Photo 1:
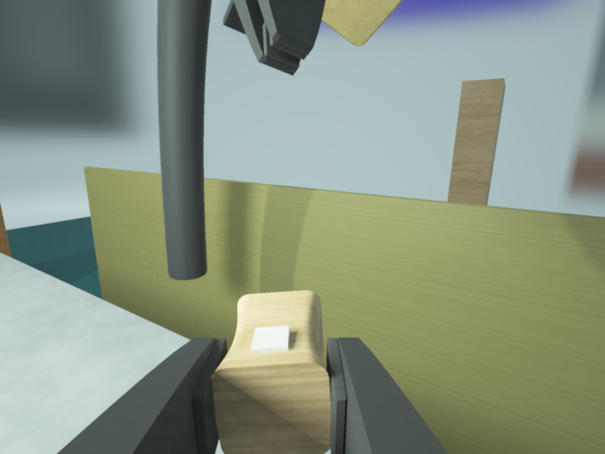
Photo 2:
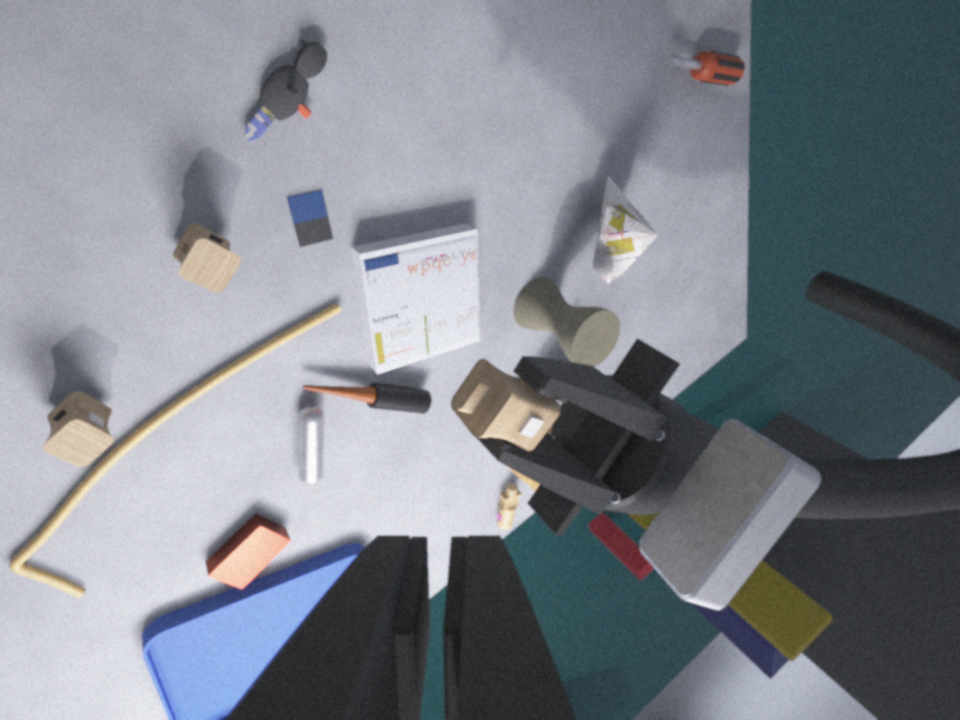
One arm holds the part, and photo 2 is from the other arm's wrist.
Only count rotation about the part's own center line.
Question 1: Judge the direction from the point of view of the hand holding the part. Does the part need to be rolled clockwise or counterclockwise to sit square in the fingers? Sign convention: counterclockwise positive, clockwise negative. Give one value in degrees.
-4

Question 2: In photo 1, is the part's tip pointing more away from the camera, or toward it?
away
